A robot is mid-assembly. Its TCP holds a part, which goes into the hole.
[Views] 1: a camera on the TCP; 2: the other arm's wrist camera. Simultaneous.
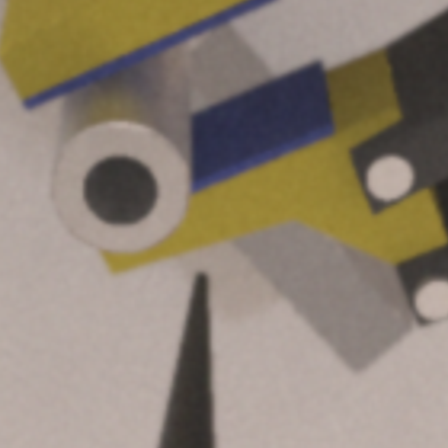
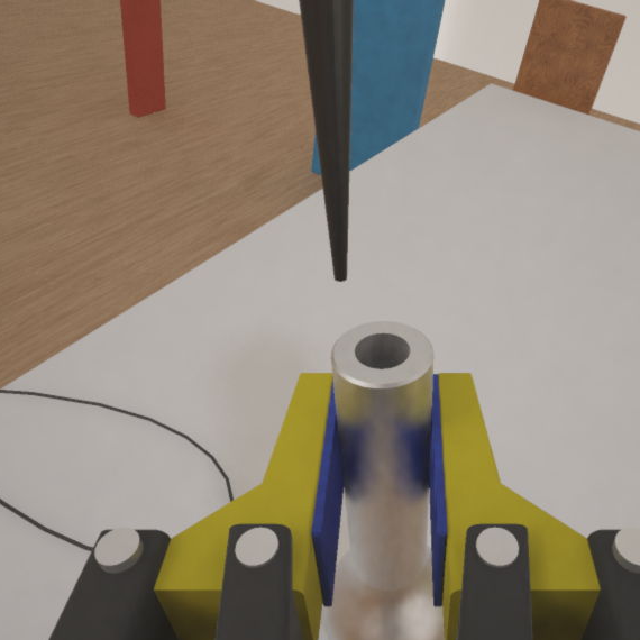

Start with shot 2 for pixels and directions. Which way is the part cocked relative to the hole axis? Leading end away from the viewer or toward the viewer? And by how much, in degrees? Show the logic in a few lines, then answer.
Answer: Leading end at (340, 278)
20 mm back along its center line: (330, 81)
If it were straight, that would be at (325, 83)
The difference has a component of 2.7 px away from the viewer
At about 3.32 px/mm, that's 2.7 / 3.32 = 0.8 mm
Its tail end leans asin(0.8 / 20) = 2° that way, so its leading end points toward the viewer
Answer: 2 degrees toward

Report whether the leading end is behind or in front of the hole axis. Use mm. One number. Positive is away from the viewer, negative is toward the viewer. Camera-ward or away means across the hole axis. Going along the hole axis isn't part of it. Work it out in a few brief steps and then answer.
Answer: Shot 2: leading end at (340, 278), hole at (382, 350)
Shot 1: leading end at (201, 278), hole at (120, 191)
Let g be the gap along the axis, d the offset away from shot 2's camera, and s the offset to the right in shot 2
s ≈ -4.4 mm
In shot 2 it looks 7.8 mm out along the axis: 0.76 g + 0.64 d + 0.02 s = 7.8
In shot 1 it looks 7.8 mm across the axis (right is positive): -0.83 d - 0.56 s = 7.8
Solving: g = 15.8 mm, d = -6.4 mm
Answer: -6.4

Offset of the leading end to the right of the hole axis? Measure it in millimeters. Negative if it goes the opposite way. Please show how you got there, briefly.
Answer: Leading end at (340, 278), hole at (382, 350)
Gap along the axis ≈ 15.7 mm
Pushed straight in, it lands at (349, 386)
Its miss has a component of 35.0 px to the left
Scale that way ≈ 7.91 px/mm
Offset = 35.0 / 7.91 = 4.4 mm
Answer: -4.4

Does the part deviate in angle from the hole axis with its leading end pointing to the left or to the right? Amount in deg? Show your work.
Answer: Leading end at (340, 278)
20 mm back along its center line: (330, 81)
If it were straight, that would be at (325, 83)
The difference has a component of 5.1 px to the right
At about 11.59 px/mm, that's 5.1 / 11.59 = 0.4 mm
Its tail end leans asin(0.4 / 20) = 1° that way, so its leading end points to the left
Answer: 1 degree left
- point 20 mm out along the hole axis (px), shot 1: (113, 294)
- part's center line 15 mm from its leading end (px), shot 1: (193, 367)
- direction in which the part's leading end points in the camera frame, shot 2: [-0.02, 0.82, 0.57]
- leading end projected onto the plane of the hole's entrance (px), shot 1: (200, 198)

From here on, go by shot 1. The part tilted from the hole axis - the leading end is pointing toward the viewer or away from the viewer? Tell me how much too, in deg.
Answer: 0 degrees

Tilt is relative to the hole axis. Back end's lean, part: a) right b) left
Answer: b

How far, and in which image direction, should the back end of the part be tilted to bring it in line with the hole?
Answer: 3° to the right
